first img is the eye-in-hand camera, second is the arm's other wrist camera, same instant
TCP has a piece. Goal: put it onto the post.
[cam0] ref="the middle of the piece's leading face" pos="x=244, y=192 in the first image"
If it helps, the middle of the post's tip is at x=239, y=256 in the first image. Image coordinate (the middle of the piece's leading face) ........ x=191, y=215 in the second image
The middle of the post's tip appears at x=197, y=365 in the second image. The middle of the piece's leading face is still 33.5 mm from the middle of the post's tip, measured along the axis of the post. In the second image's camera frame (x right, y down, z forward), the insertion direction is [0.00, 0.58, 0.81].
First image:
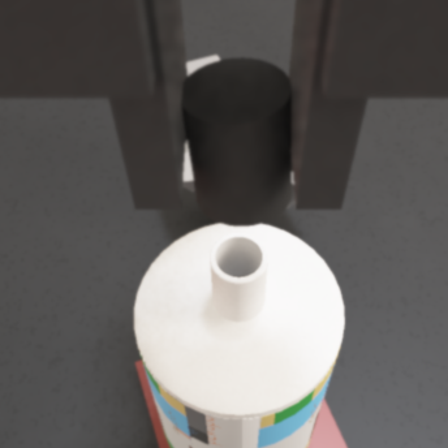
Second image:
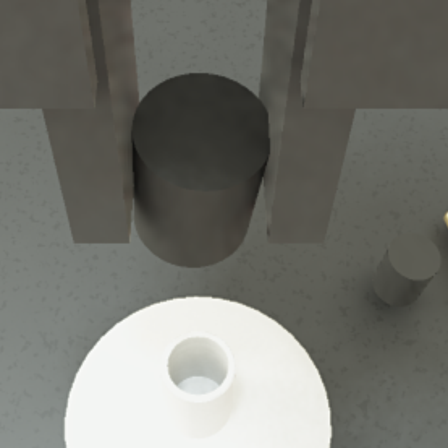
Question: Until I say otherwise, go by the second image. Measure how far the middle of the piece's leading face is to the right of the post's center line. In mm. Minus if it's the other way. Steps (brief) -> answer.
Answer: Leading end at x=191, y=215, post at x=197, y=365
Gap along the axis ≈ 33.5 mm
Pushed straight on, it lands at x=193, y=322
Its miss has a component of 4.5 px left
Scale that way ≈ 5.75 px/mm
Offset = 4.5 / 5.75 = 0.8 mm
Answer: -0.8
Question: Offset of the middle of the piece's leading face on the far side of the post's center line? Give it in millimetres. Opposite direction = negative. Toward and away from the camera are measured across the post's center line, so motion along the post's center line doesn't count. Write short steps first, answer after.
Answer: The second image: leading end at x=191, y=215, post at x=197, y=365
The first image: leading end at x=244, y=192, post at x=239, y=256
Let g be the gap along the axis, d the offset away from the second image's camera, and s the offset to the right in the second image
s ≈ -0.8 mm
In the second image it looks 20.4 mm out along the axis: 0.39 g + 0.92 d + 0.01 s = 20.4
In the first image it looks 10.7 mm out along the axis: 0.52 g - 0.85 d - 0.01 s = 10.7
Solving: g = 33.6 mm, d = 8.0 mm
Answer: 8.0
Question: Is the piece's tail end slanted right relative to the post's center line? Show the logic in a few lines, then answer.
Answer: Leading end at x=191, y=215
20 mm back along its center line: x=202, y=135
If it were straight, that would be at x=190, y=118
The difference has a component of 11.8 px right
At about 8.52 px/mm, that's 11.8 / 8.52 = 1.4 mm
Its tail end leans asin(1.4 / 20) = 4° that way, so its leading end points left
Answer: yes
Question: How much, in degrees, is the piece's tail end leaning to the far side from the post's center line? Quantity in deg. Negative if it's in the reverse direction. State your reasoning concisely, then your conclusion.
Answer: If it were straight, the piece would be seen about 34° from end-on
It's seen about 28° from end-on
Its tail end leans 34 - 28 = 6° to the near side, so its leading end points to the far side
Answer: -6
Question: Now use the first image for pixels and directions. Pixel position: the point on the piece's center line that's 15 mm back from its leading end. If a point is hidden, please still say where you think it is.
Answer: x=238, y=123
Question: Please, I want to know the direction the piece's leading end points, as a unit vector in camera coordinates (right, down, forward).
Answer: [0.07, 0.72, 0.69]
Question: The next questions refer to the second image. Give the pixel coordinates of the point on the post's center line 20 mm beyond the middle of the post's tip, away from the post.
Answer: x=197, y=310
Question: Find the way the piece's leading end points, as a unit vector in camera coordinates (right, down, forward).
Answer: [-0.07, 0.48, 0.88]
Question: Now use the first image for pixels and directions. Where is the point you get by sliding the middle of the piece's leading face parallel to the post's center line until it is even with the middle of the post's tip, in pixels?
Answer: x=243, y=288
